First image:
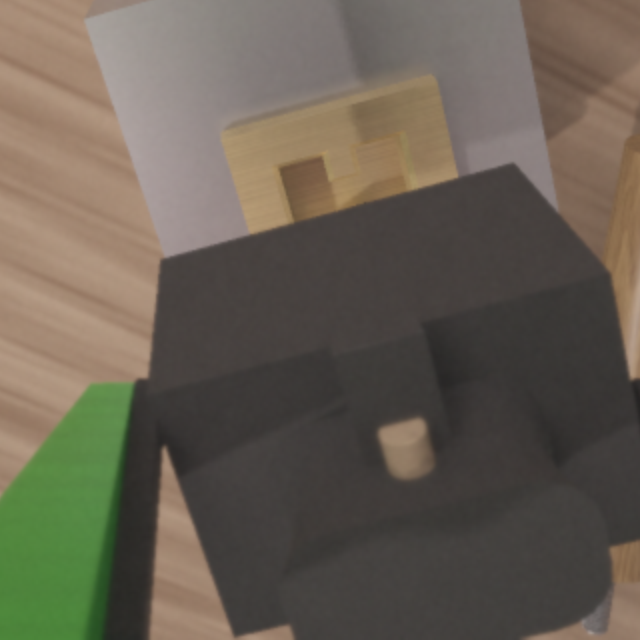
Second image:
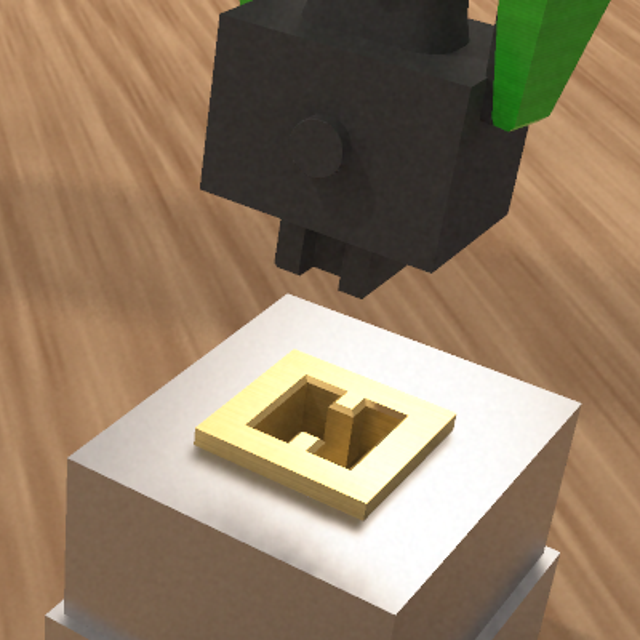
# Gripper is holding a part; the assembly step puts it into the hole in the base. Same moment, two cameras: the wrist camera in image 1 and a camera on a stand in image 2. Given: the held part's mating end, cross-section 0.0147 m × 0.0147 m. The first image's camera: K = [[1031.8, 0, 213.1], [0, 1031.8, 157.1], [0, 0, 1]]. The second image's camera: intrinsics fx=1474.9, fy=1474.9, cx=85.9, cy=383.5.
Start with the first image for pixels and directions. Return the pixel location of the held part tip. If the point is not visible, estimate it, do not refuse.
[350, 274]

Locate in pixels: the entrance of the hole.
[353, 208]

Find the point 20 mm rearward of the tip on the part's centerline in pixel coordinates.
[378, 364]

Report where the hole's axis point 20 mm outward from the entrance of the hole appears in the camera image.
[375, 277]

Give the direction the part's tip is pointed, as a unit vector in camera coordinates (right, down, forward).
[-0.01, -0.32, 0.95]

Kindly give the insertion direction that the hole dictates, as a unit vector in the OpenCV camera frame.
[0.00, -0.36, 0.93]

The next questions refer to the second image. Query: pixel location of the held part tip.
[342, 266]

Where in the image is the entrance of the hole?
[327, 420]

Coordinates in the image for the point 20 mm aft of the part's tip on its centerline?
[364, 139]

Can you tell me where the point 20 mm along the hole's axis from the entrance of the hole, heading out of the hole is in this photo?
[343, 307]

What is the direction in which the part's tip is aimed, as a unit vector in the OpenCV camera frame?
[-0.06, 0.84, 0.53]

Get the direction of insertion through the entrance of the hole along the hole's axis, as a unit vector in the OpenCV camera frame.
[-0.02, 0.83, 0.55]

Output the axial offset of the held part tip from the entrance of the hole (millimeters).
24.4

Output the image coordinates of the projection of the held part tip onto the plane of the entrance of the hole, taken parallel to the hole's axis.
[323, 403]

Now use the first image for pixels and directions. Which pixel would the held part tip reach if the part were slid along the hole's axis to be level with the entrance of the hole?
[328, 191]

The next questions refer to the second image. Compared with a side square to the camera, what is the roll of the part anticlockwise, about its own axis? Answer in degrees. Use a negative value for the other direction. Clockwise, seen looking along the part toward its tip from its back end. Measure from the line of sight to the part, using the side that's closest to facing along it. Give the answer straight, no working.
-24

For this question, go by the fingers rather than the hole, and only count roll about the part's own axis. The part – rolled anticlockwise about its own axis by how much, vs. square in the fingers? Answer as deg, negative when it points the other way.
16

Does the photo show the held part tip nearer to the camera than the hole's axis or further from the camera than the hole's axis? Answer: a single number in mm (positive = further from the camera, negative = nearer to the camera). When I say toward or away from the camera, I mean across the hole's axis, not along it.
4.3

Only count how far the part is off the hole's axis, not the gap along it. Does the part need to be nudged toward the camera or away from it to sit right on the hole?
Toward it
